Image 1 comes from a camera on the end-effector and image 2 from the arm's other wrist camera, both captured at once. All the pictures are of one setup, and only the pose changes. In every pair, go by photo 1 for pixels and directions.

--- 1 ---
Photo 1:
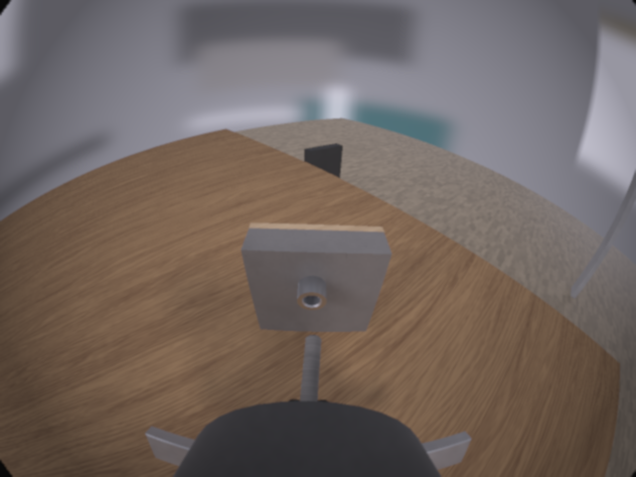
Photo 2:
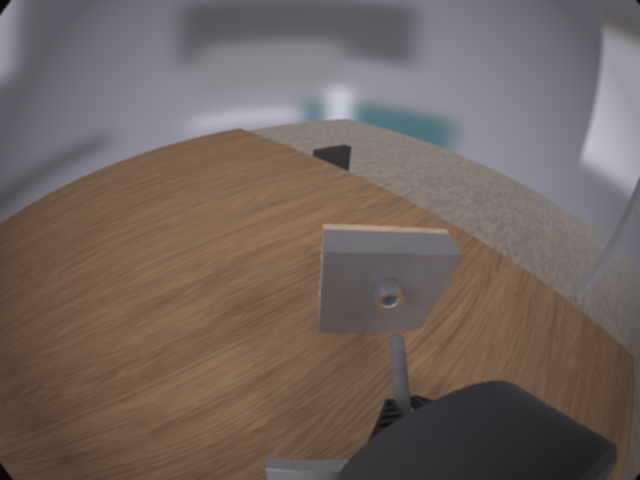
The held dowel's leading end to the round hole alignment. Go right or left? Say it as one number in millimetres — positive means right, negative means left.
-1.3
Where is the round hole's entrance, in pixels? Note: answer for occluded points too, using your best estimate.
[311, 301]
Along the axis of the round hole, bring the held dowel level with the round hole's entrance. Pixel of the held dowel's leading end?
[313, 307]

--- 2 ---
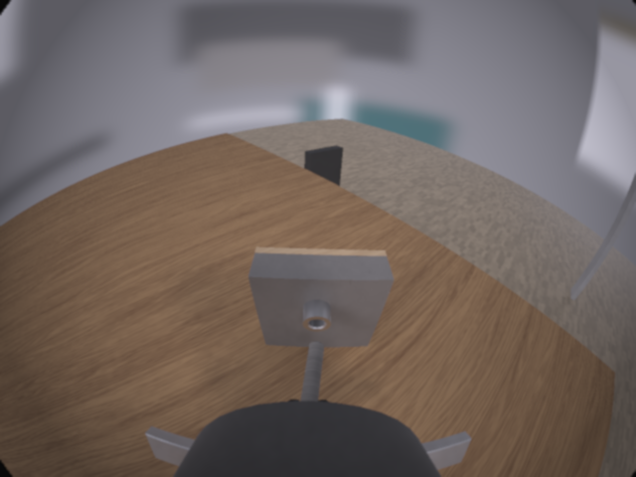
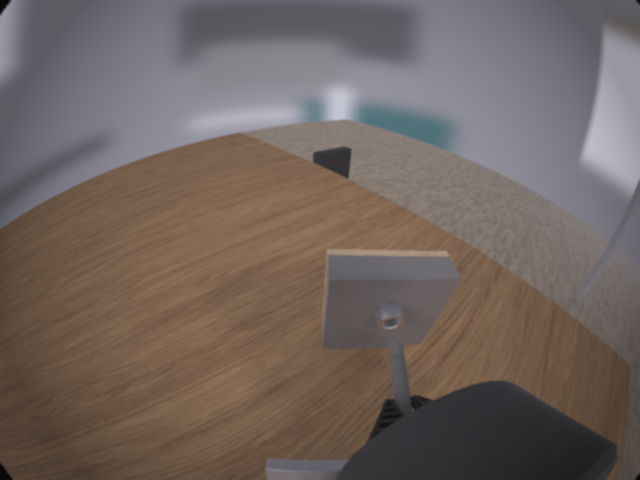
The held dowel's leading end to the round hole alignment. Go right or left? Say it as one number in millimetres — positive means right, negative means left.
0.0
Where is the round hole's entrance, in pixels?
[316, 324]
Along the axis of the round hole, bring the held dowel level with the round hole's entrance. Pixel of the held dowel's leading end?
[316, 324]

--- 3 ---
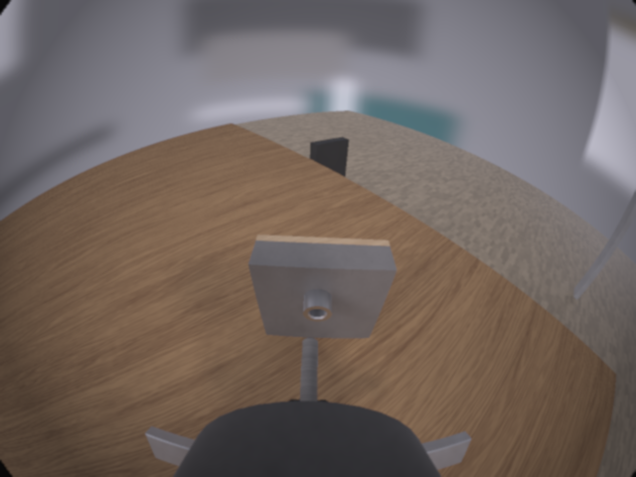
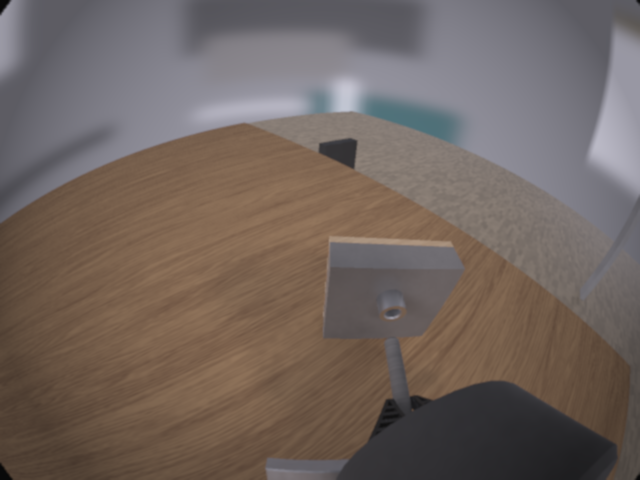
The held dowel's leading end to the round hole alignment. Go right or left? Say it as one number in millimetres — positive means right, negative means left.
3.6
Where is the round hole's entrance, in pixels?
[317, 314]
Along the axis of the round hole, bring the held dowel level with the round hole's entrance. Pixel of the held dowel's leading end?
[311, 315]

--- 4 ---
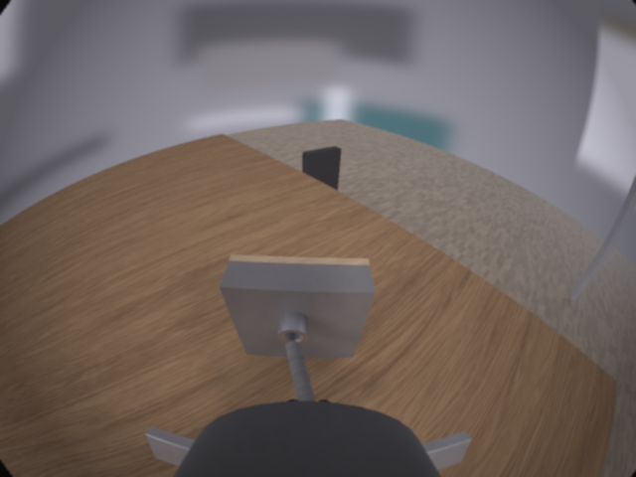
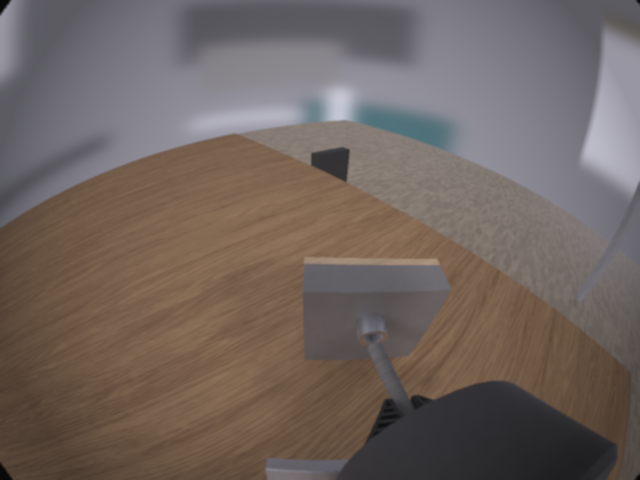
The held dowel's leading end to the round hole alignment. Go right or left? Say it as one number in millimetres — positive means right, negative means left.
-0.2
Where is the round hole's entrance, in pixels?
[292, 337]
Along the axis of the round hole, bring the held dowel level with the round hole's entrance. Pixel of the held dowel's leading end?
[292, 338]

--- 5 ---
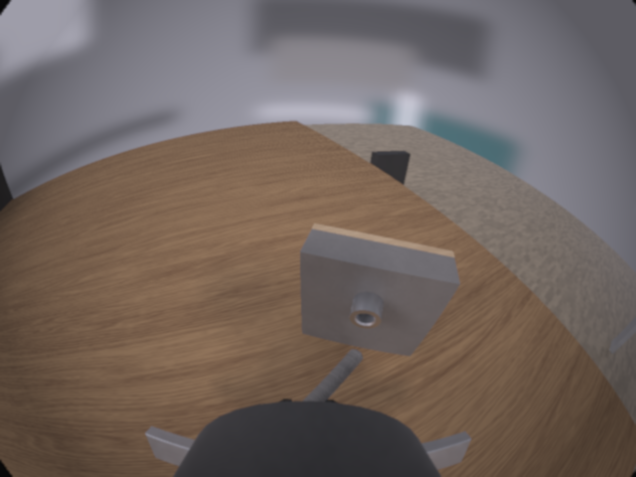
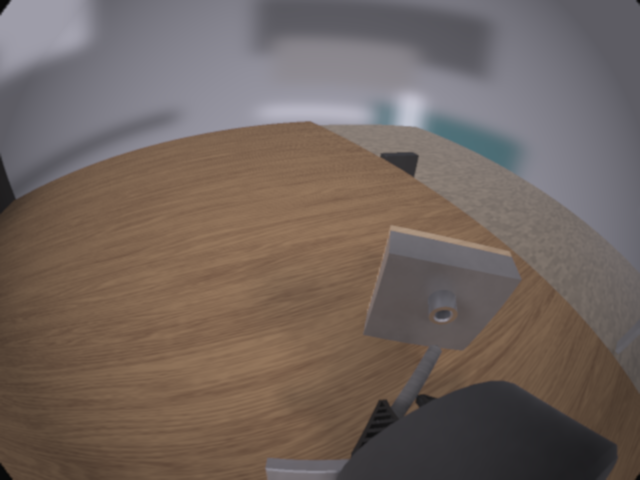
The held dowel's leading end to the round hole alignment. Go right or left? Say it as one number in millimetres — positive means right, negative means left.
0.3
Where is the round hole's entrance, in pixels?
[365, 319]
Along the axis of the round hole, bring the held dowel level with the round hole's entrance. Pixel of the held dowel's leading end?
[362, 332]
